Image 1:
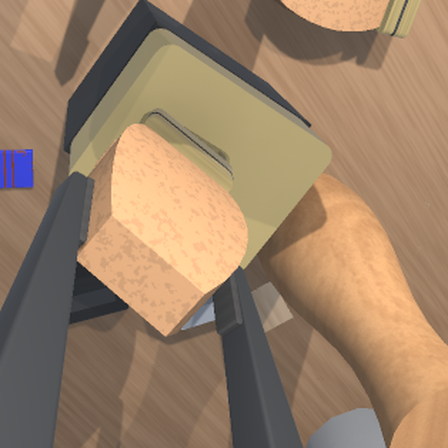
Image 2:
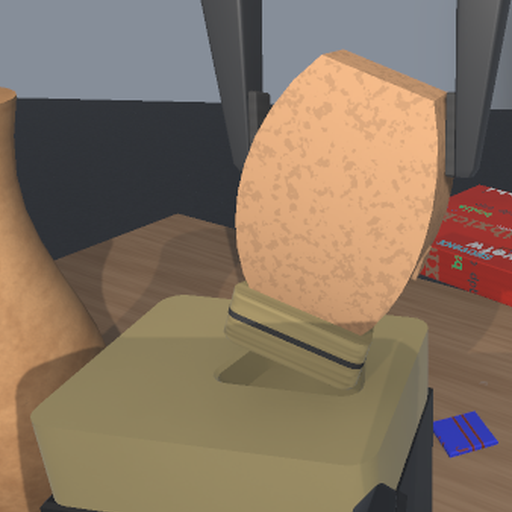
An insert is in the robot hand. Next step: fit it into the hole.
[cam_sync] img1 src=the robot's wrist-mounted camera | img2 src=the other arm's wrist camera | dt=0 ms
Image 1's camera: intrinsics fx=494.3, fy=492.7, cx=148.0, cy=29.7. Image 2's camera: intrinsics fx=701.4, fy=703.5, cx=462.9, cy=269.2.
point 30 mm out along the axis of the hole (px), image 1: (189, 213)
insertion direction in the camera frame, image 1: [-0.12, -0.24, 0.96]
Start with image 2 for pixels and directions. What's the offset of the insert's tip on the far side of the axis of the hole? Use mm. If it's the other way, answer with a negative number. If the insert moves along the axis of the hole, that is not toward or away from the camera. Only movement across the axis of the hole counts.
-4
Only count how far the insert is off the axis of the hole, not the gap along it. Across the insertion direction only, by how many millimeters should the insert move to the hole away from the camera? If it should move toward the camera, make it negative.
+4 mm
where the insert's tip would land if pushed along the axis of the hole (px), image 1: (172, 149)
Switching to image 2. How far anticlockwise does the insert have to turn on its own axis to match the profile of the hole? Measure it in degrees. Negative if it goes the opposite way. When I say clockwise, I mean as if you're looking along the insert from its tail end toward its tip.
2.4
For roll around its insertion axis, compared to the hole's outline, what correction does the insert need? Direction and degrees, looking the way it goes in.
Counterclockwise 2.4°
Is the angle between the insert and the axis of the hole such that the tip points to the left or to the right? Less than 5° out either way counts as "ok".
left
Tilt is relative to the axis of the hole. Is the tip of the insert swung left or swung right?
It's swung left.
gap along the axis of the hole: 7 mm
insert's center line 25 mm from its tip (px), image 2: (331, 254)
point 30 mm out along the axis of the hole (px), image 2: (291, 248)
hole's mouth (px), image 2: (301, 359)
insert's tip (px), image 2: (303, 344)
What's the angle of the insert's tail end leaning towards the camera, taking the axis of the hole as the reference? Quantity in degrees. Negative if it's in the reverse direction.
5.2
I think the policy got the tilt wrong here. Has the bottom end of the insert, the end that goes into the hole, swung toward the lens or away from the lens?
away
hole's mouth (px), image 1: (172, 161)
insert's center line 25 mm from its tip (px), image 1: (166, 190)
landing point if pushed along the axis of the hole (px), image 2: (305, 369)
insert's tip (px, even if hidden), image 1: (176, 159)
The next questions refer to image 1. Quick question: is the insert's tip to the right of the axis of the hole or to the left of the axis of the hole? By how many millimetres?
2 mm right
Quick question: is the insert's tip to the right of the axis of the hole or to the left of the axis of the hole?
right
